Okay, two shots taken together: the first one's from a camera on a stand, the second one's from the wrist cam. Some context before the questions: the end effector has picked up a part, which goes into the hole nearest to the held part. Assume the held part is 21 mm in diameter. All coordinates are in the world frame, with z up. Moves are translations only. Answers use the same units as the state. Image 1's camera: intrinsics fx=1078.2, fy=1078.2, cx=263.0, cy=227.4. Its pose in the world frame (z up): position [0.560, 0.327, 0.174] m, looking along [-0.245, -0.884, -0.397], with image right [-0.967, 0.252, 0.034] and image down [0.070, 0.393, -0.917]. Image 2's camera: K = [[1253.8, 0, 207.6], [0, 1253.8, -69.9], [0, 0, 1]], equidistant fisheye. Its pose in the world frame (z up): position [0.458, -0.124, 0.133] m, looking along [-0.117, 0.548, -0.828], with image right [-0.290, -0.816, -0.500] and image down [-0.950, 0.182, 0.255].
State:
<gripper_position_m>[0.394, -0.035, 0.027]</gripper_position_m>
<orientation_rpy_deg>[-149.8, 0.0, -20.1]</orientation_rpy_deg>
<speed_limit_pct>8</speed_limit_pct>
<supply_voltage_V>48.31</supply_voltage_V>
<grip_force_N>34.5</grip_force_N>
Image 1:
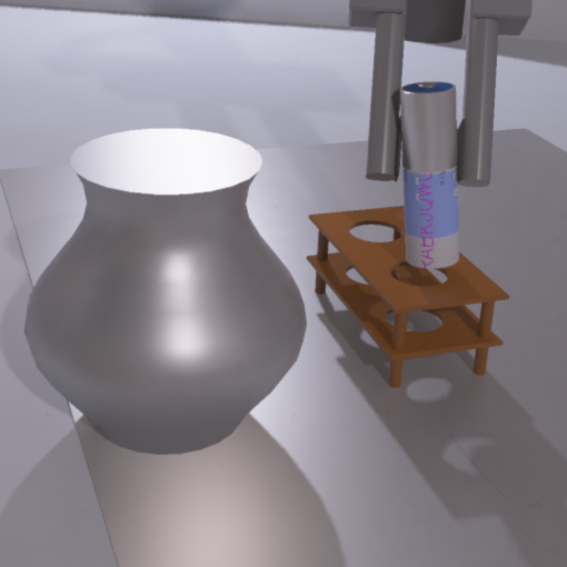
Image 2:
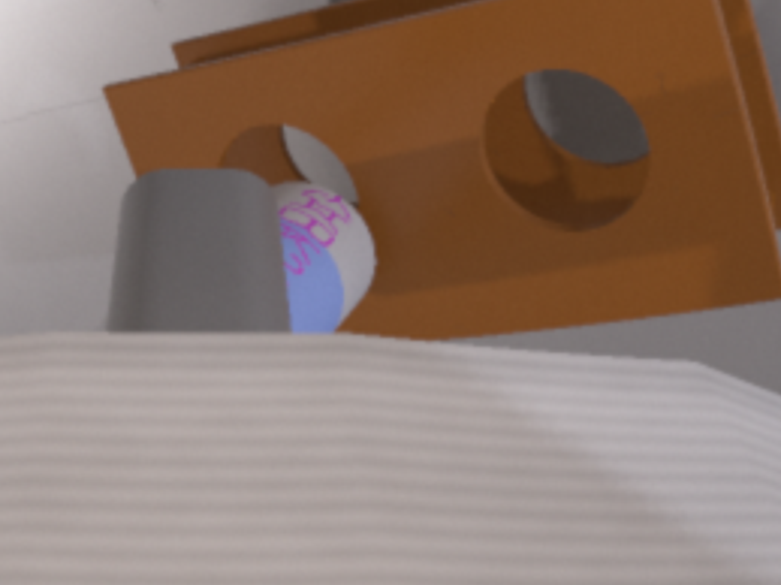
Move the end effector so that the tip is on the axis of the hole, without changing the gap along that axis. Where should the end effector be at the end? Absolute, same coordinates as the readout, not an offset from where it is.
[0.401, -0.032, 0.027]
